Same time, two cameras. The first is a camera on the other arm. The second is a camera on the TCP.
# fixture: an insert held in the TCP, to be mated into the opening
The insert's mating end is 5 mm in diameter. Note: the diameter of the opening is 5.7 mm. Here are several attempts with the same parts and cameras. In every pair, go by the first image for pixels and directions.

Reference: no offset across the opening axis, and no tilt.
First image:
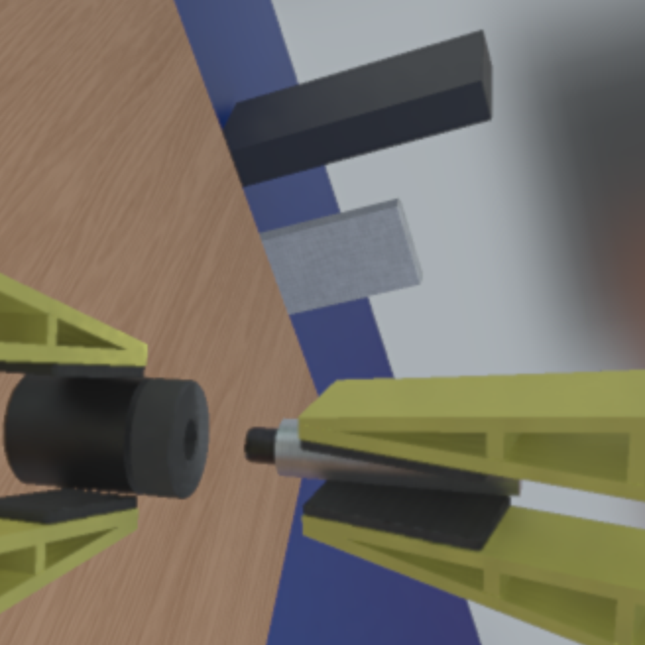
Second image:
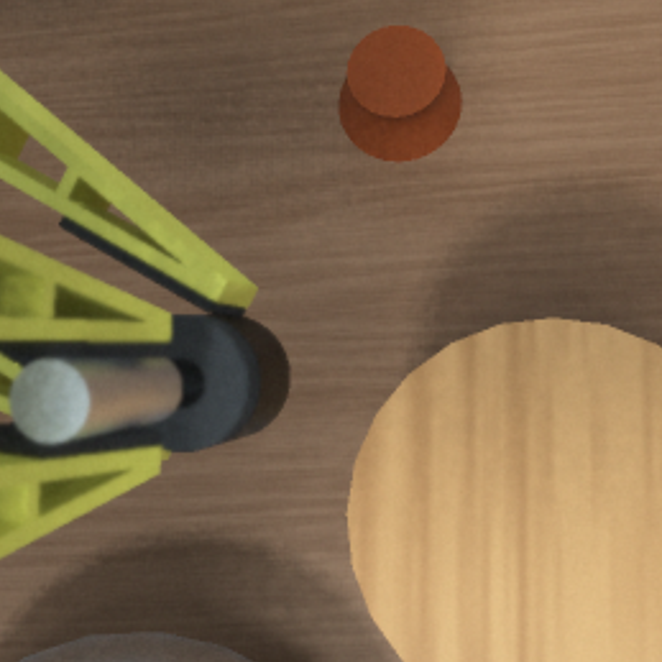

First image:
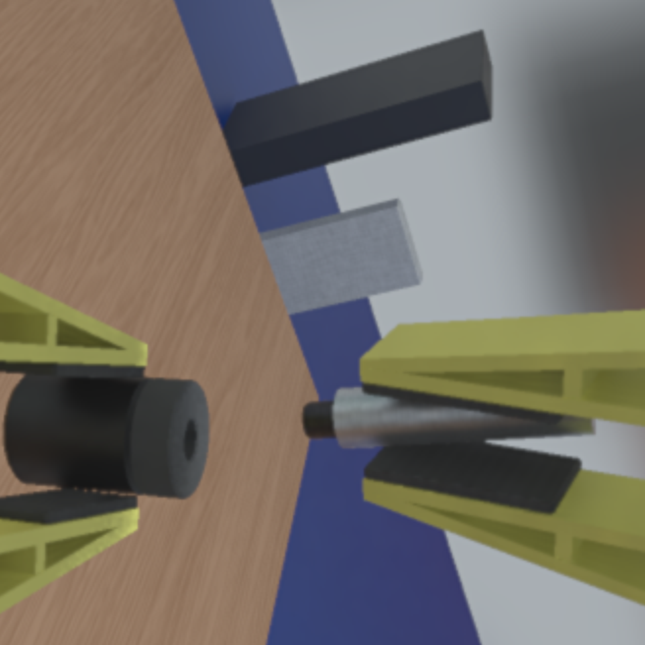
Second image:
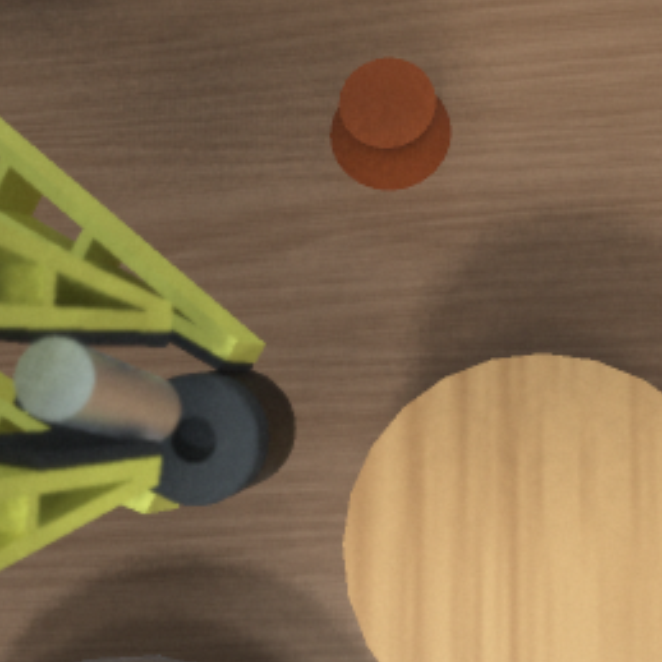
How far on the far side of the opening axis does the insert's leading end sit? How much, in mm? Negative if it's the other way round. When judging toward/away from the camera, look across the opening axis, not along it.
-2.1
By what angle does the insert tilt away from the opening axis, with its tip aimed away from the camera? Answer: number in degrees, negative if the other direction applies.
4

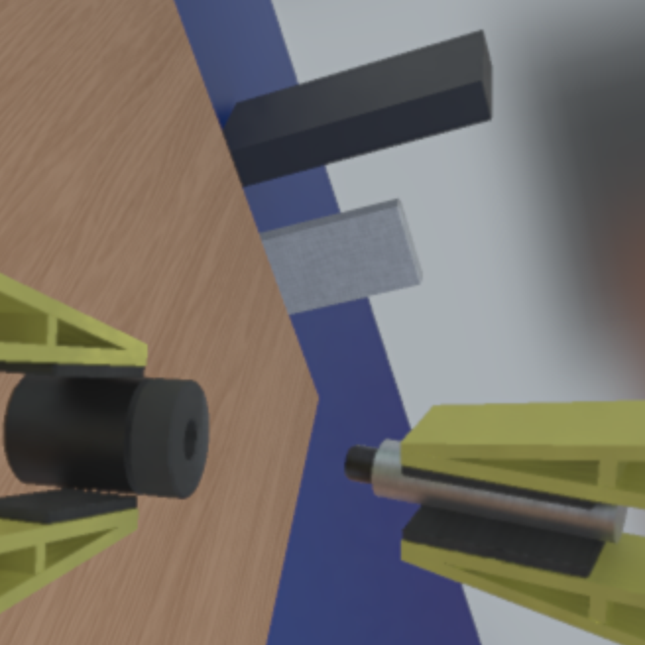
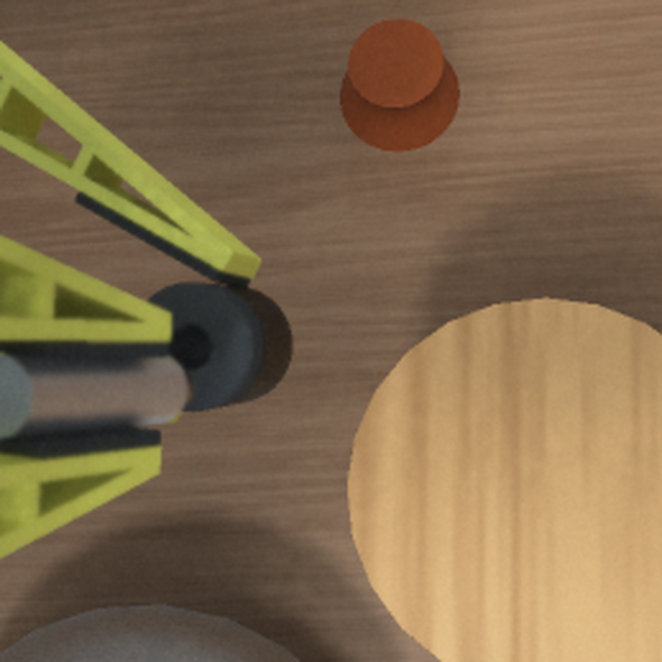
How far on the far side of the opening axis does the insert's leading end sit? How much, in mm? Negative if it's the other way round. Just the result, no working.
6.0
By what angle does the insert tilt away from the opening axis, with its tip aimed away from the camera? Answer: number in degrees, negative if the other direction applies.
10

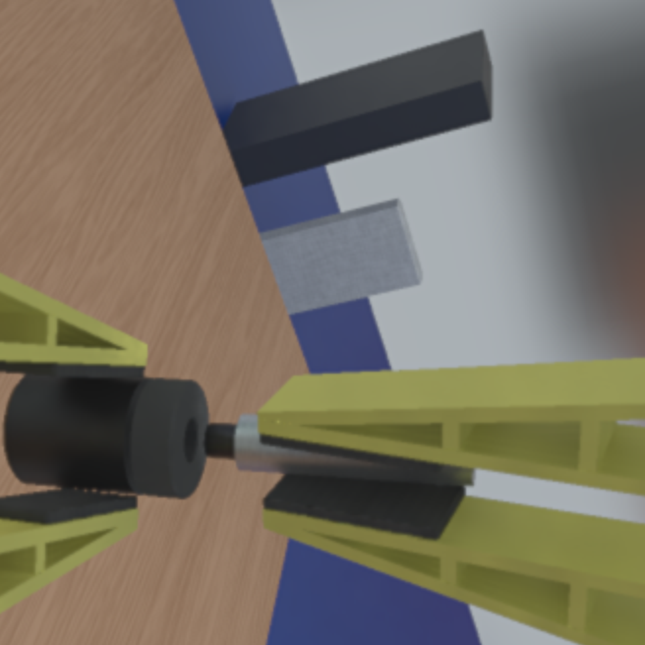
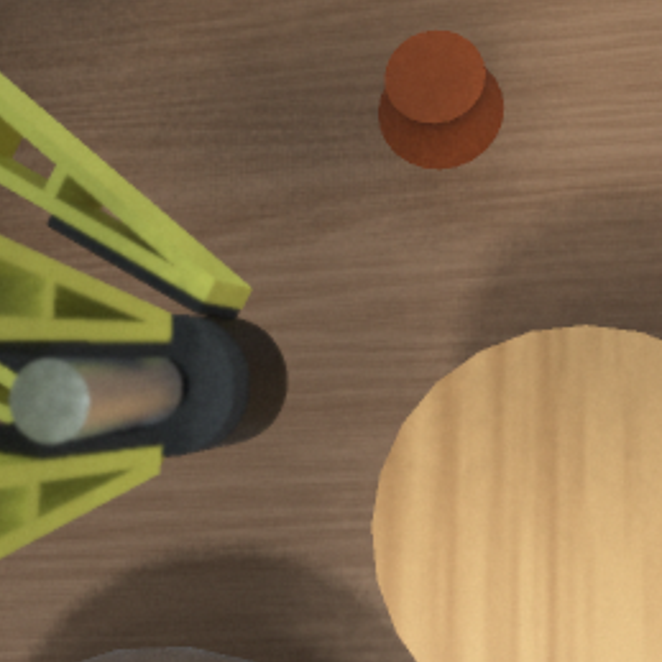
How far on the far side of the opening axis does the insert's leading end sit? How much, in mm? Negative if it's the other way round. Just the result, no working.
0.3
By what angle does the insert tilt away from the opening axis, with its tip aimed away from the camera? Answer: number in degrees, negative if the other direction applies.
-3

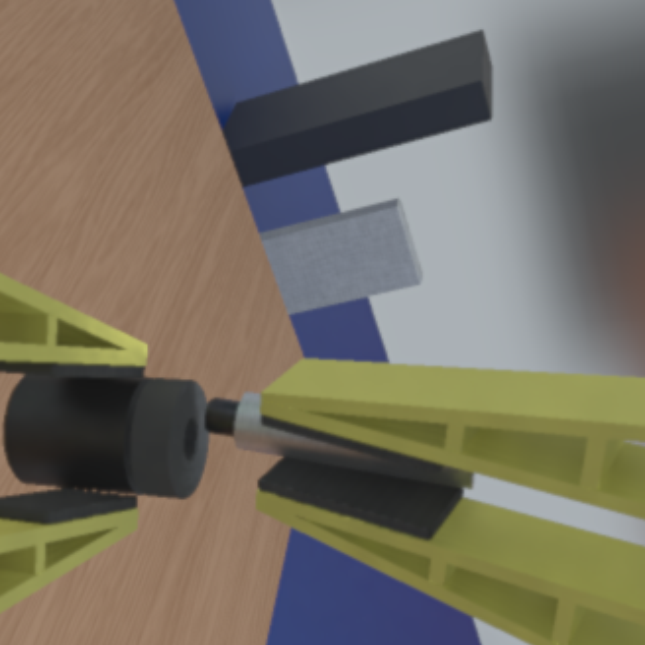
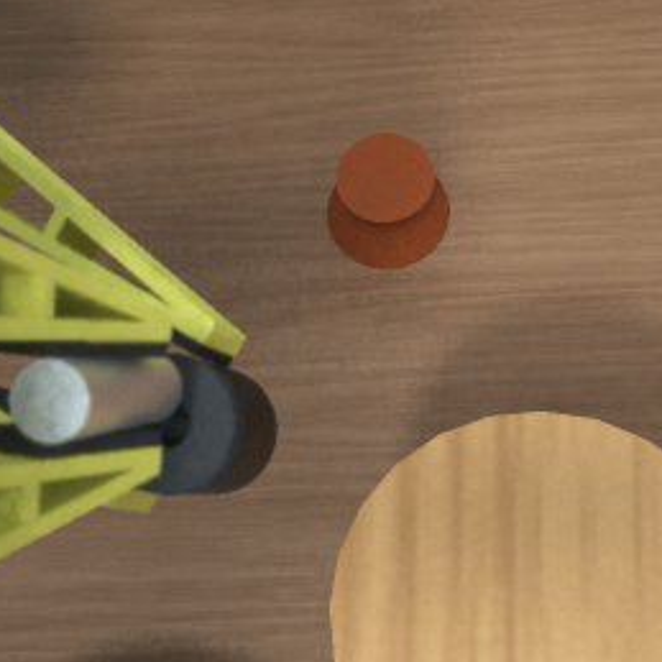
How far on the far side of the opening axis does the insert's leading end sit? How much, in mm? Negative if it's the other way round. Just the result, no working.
-2.0
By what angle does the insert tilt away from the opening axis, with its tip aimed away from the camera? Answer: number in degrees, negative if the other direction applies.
-2

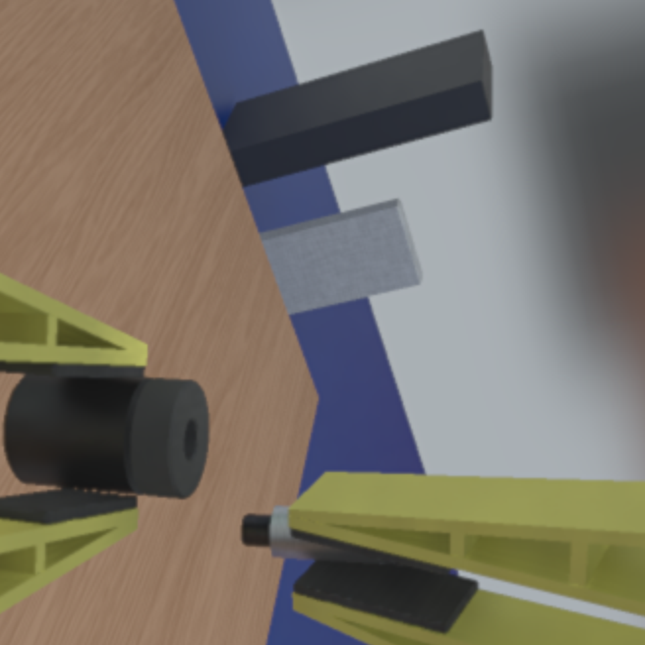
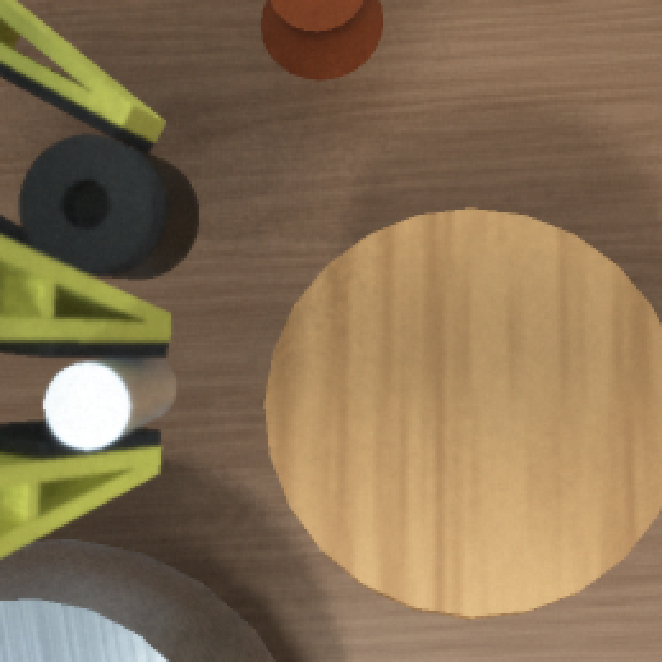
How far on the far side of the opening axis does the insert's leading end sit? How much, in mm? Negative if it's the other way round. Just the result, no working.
19.0
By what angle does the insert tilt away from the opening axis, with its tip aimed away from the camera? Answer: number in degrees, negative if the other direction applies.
-5
